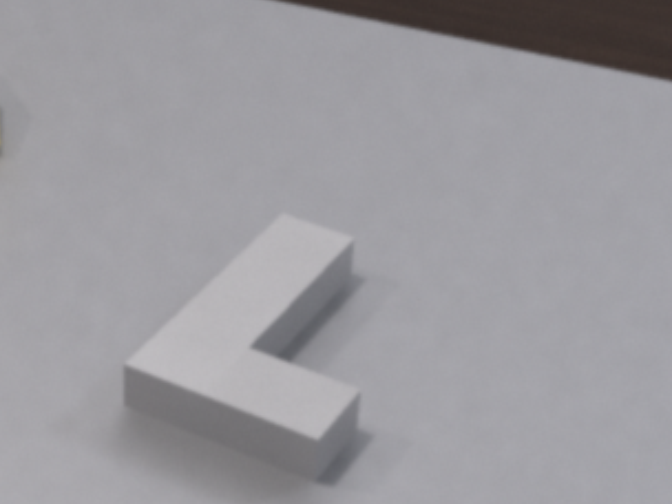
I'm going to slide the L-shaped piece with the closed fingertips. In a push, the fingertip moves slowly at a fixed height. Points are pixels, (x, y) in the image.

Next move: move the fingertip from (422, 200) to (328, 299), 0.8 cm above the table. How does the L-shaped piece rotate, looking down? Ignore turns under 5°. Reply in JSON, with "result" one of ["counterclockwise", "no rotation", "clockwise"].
{"result": "no rotation"}
